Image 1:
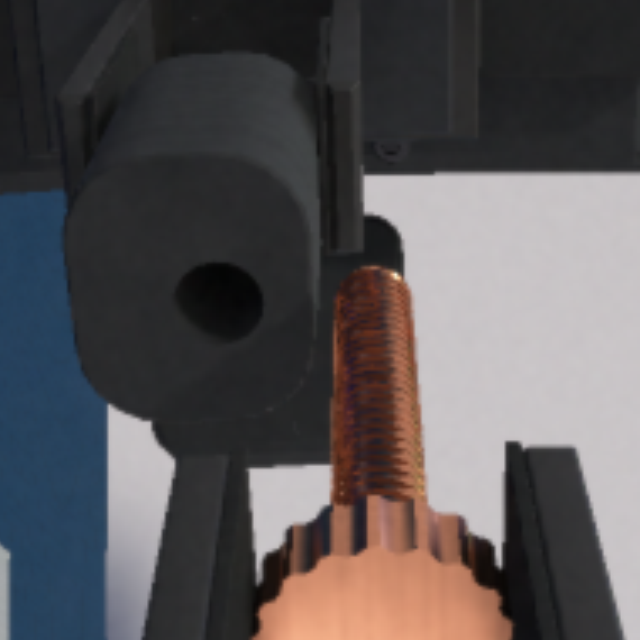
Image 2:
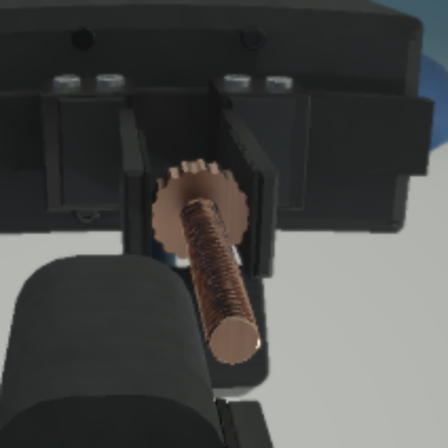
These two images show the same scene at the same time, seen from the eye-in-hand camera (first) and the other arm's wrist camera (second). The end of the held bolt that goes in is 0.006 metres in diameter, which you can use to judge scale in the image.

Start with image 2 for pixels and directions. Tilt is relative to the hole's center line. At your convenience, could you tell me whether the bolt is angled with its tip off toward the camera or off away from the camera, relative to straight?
Away
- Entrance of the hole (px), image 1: (218, 303)
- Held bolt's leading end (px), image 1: (373, 299)
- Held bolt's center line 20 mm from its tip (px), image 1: (377, 439)
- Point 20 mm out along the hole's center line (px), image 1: (194, 428)
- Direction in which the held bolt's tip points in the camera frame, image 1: [-0.04, -0.63, 0.78]
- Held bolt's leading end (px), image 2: (233, 341)
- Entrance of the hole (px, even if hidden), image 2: (124, 344)
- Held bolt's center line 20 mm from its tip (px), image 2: (213, 265)
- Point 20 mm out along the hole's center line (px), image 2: (120, 275)
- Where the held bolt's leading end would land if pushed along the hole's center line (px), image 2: (234, 343)
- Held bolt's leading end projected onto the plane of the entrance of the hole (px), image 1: (373, 297)

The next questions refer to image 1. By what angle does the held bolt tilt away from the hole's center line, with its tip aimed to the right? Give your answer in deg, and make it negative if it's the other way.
-0.4
